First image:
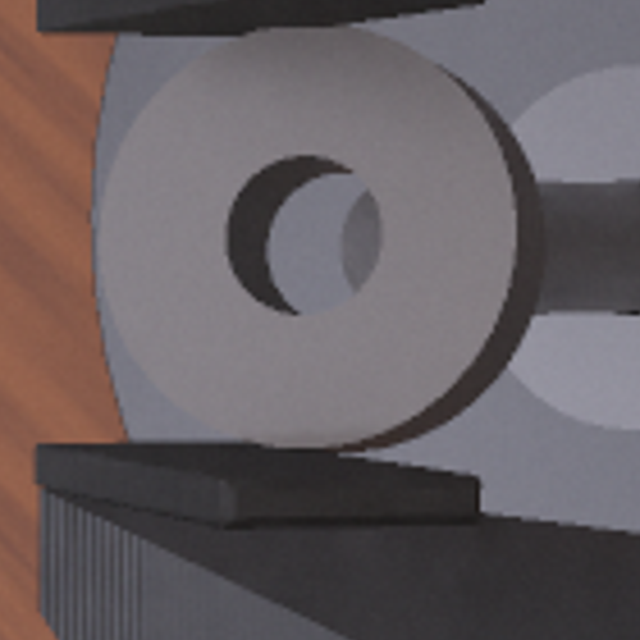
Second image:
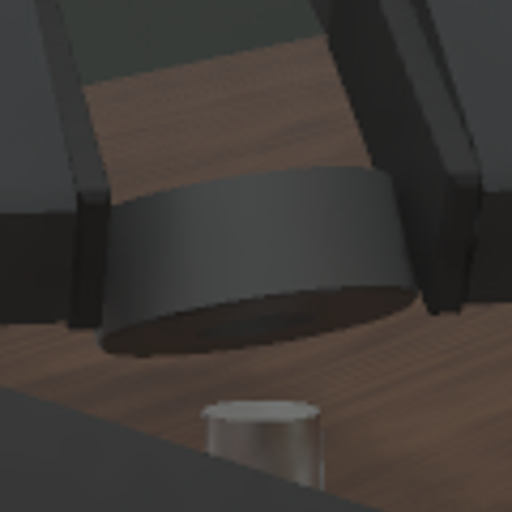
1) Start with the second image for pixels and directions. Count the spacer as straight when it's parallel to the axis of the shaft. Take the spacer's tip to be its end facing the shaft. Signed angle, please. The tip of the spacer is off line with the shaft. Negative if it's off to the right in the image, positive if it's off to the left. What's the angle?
-9°
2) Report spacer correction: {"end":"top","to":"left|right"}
{"end":"top","to":"right"}
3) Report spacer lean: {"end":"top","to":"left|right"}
{"end":"top","to":"left"}
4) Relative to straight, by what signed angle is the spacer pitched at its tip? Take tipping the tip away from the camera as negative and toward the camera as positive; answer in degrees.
+17°
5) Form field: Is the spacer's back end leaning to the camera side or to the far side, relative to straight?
The back end leans 17° to the far side.
